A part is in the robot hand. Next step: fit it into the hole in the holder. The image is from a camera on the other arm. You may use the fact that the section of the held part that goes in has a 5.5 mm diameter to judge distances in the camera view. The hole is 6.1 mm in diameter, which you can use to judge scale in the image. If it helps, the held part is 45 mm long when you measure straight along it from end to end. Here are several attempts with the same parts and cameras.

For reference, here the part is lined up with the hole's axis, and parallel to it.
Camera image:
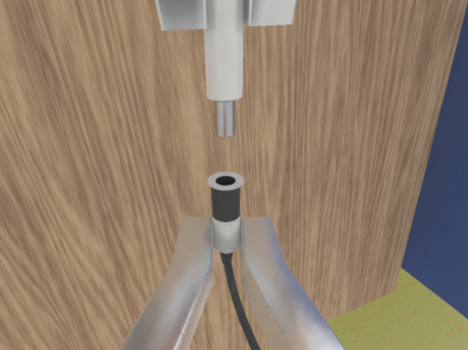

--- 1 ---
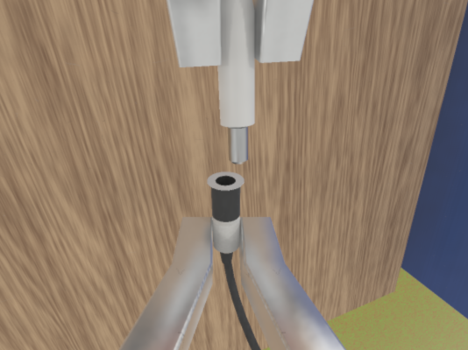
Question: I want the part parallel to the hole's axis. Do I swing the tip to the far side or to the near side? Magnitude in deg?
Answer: far side, 7°

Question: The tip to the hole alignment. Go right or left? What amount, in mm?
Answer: left, 4 mm

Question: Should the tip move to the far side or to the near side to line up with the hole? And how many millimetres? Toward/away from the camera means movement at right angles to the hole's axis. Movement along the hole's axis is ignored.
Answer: far side, 1 mm
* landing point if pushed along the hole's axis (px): (238, 182)
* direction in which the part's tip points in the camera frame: [0.06, 0.91, 0.40]

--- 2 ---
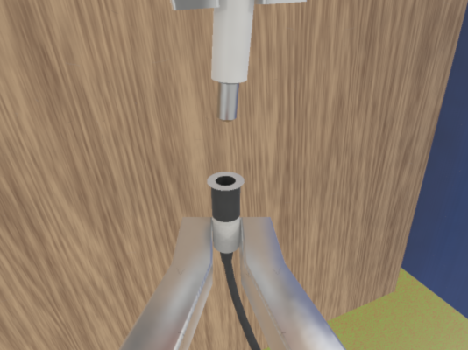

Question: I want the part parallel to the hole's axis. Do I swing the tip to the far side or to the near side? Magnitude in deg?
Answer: near side, 1°

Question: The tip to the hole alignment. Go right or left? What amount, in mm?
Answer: 0 mm

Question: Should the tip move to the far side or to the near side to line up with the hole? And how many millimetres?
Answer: near side, 2 mm
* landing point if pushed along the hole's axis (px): (226, 176)
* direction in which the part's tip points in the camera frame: [-0.04, 0.85, 0.53]

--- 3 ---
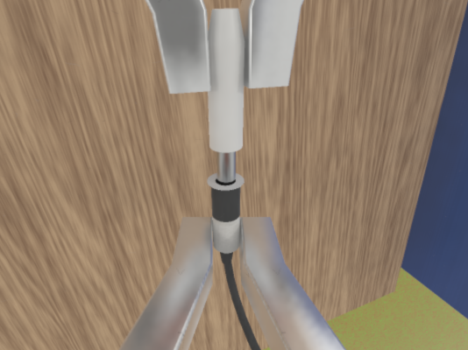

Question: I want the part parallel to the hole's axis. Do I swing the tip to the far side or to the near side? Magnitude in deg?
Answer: 0°

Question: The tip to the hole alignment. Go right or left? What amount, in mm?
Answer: 0 mm

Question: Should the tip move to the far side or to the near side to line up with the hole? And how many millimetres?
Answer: 0 mm
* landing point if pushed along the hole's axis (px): (226, 180)
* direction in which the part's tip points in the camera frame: [0.03, 0.86, 0.50]

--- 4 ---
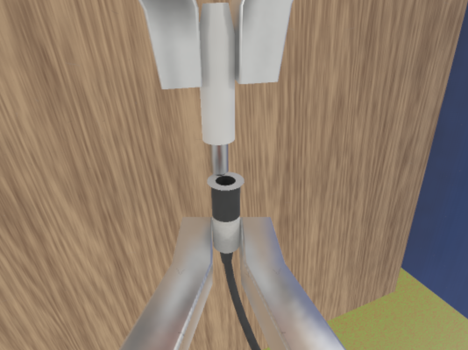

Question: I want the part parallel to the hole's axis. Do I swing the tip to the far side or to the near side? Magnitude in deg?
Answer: 0°

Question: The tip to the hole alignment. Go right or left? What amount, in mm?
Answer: right, 2 mm

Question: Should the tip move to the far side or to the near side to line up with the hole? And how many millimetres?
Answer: near side, 3 mm
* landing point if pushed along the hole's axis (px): (219, 176)
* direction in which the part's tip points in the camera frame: [0.03, 0.86, 0.51]

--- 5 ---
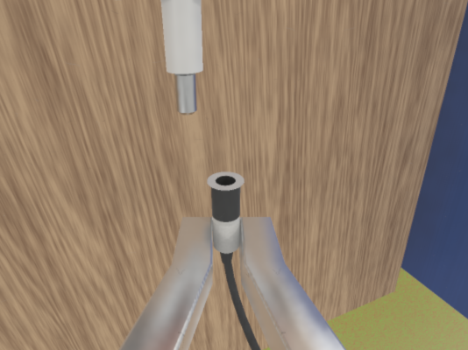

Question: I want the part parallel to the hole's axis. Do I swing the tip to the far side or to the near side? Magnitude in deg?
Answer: far side, 1°

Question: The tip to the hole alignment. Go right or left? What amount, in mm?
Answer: right, 10 mm

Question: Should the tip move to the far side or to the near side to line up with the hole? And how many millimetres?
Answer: near side, 2 mm
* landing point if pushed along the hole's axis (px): (191, 178)
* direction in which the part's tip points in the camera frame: [0.02, 0.87, 0.49]

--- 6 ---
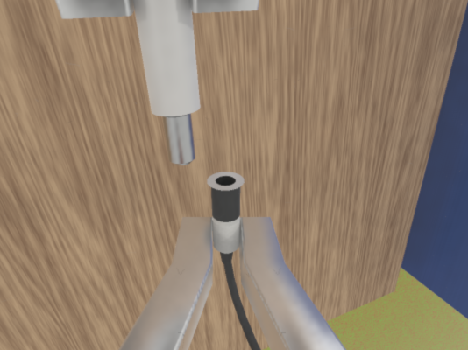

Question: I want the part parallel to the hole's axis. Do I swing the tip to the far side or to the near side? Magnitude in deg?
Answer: 0°

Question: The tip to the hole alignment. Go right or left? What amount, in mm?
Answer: right, 10 mm

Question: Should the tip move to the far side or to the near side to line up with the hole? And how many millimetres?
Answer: far side, 23 mm
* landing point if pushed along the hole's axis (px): (188, 231)
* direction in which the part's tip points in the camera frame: [0.07, 0.86, 0.50]

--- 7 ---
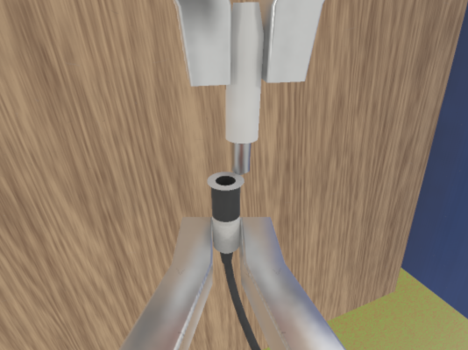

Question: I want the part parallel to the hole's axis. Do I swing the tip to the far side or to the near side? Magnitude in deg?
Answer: far side, 1°

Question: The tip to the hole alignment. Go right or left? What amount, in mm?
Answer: left, 4 mm

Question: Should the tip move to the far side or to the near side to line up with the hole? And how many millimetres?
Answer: near side, 3 mm
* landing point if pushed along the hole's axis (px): (240, 175)
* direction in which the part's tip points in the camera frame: [0.02, 0.87, 0.49]
